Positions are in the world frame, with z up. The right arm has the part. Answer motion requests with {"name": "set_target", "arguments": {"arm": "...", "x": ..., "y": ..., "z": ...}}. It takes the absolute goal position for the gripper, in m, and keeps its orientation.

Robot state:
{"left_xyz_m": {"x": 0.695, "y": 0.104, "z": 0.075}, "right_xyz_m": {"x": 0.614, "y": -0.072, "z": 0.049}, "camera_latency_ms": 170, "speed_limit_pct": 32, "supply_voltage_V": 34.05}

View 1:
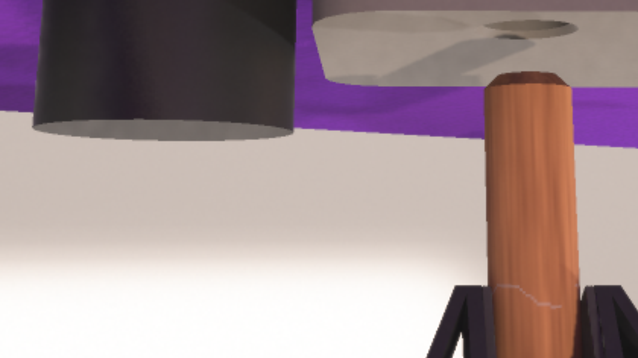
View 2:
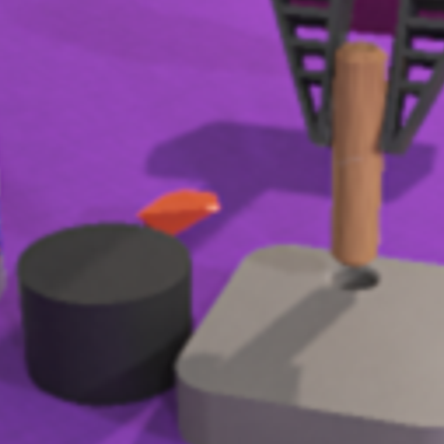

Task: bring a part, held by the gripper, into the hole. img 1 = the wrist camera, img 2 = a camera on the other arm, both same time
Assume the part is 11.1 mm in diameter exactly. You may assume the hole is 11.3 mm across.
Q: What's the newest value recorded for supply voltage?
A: 34.05 V
